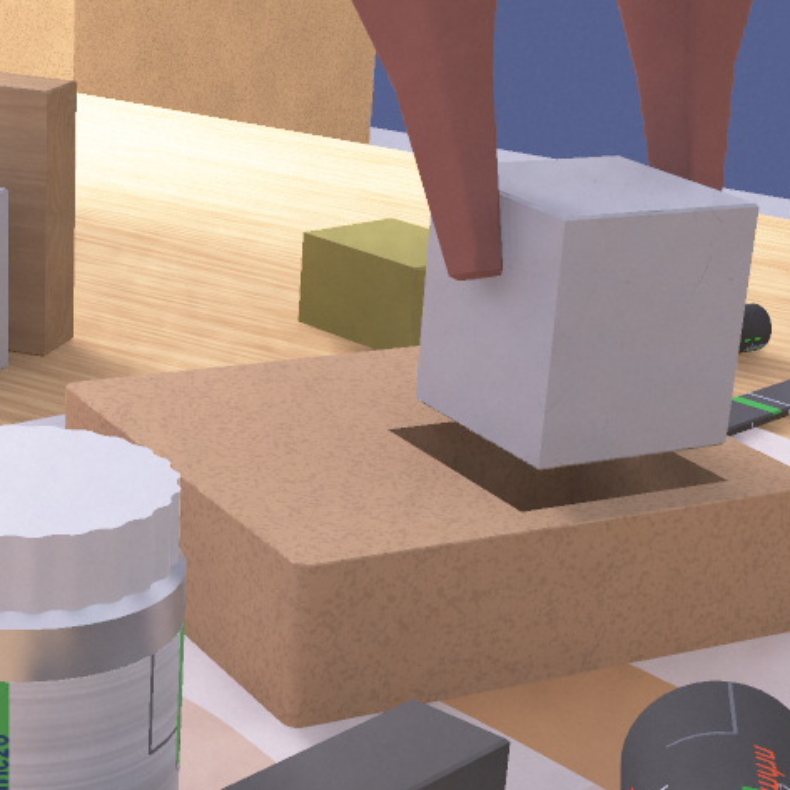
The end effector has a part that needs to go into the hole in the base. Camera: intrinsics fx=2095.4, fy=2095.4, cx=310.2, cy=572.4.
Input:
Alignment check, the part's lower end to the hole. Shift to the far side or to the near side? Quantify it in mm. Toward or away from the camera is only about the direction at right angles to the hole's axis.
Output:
0 mm
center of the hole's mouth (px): (554,454)
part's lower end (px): (567,422)
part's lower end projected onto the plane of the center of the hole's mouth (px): (563,455)
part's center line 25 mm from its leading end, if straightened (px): (580,307)
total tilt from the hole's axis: 0°
